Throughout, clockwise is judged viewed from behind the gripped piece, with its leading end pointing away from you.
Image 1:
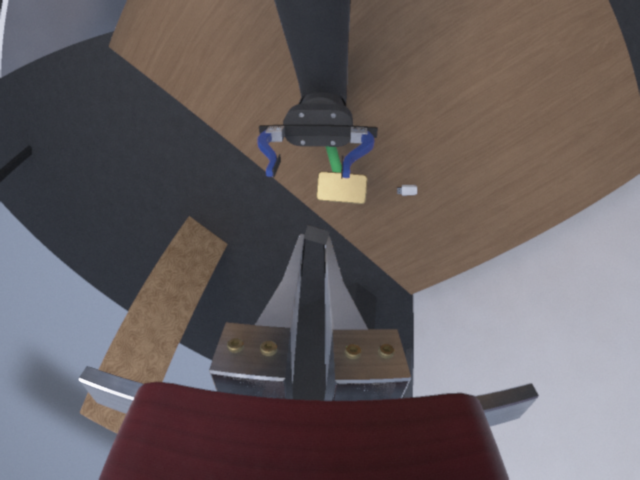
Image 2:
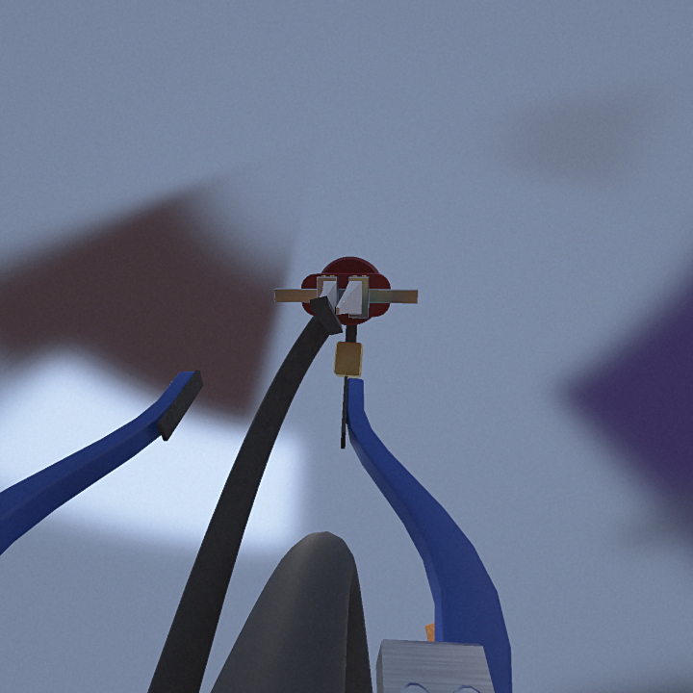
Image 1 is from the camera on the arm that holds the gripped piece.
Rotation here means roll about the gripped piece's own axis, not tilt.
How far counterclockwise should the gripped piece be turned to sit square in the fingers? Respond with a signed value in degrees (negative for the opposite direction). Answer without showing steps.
14

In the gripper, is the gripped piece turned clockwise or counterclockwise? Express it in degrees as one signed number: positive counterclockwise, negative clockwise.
-14
